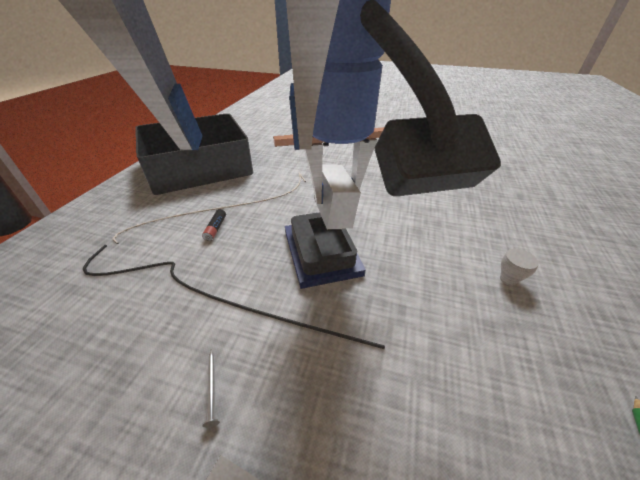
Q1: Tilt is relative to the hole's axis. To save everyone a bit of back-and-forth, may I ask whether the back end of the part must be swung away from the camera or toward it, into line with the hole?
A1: Toward
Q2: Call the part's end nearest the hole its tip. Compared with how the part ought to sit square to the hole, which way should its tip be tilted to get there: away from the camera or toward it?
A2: Away from the camera
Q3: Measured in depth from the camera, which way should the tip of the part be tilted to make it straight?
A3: Away from the camera
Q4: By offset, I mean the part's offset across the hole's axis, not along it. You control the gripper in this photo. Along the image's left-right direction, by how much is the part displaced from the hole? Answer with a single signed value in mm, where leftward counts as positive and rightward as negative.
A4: -2.4 mm
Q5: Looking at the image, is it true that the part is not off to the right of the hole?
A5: No
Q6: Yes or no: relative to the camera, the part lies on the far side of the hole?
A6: No
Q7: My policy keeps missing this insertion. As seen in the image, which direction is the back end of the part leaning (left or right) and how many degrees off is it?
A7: Right, 6 degrees
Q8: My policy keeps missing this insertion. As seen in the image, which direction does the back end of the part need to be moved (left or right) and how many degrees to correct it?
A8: Left, 6 degrees
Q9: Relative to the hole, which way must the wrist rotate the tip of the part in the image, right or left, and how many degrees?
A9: Right, 6 degrees
